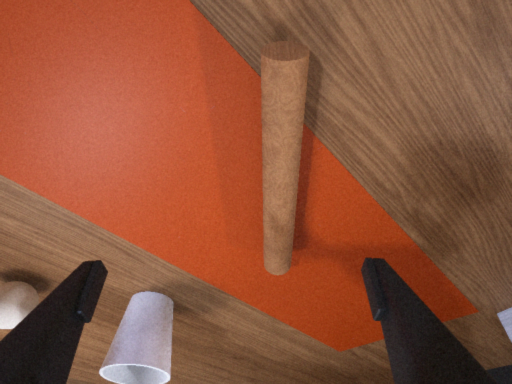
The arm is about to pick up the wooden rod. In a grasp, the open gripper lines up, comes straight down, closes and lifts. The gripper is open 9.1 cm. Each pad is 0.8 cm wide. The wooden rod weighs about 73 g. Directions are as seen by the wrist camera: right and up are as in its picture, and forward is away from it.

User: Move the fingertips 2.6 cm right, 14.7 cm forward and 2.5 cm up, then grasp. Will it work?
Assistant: Yes

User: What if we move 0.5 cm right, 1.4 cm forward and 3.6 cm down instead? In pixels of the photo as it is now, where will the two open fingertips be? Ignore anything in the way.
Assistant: (132, 349) and (363, 348)

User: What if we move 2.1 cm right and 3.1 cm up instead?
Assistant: (165, 176) and (423, 173)

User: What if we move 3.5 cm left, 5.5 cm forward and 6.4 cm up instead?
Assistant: (84, 118) and (260, 115)

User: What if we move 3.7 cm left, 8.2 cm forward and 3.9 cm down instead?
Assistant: (104, 301) and (257, 300)

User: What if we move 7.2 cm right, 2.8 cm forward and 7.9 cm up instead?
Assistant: (298, 71) and (508, 68)

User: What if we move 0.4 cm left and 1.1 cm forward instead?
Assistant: (107, 259) and (343, 257)

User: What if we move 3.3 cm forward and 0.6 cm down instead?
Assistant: (137, 263) and (339, 261)
